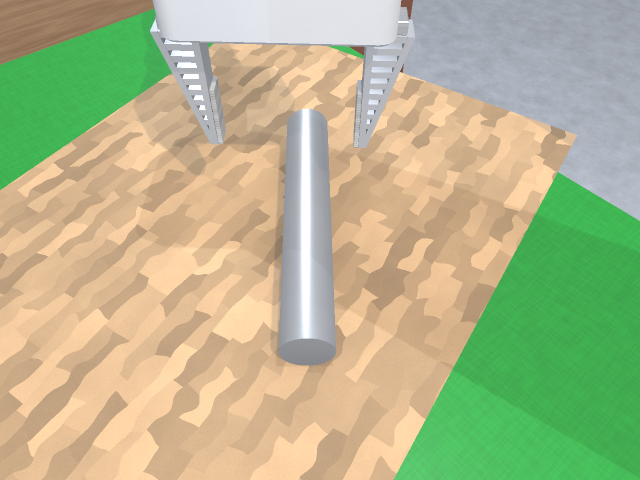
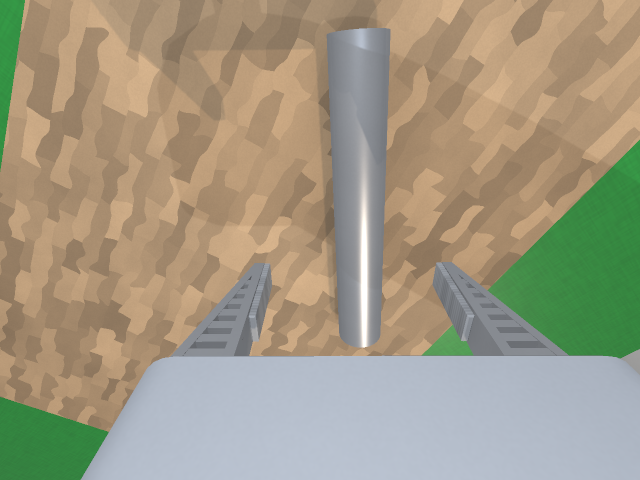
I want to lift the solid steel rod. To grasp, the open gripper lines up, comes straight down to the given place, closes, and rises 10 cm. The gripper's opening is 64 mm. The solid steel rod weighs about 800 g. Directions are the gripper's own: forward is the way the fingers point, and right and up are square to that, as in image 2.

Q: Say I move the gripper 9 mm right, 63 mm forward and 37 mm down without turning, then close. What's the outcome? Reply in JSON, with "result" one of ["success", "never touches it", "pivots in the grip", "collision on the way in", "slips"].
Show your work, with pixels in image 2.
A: Open fingertips: (304, 269) and (408, 268)
Their height above the table: 11 mm
Way in: clear.
The fingers overlap it by 17 mm from their tips.
Width at the pads: 27 mm
Once gripped, the pads press on it head-on.
Weight: about 800 g
Center of mass: (359, 214), 38 mm horizontally from the middle of where it's gripped
That's more twist than the pads can resist.
Answer: {"result": "pivots in the grip"}

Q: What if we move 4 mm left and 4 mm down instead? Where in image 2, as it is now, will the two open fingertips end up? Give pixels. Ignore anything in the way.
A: (262, 282) and (422, 281)

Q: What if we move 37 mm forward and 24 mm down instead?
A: (284, 275) and (406, 274)

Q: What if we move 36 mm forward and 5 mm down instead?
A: (282, 242) and (410, 241)

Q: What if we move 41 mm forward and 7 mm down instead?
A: (283, 242) and (408, 241)

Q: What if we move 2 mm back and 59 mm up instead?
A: (255, 118) and (463, 116)

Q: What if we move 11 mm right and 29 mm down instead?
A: (302, 330) and (449, 330)
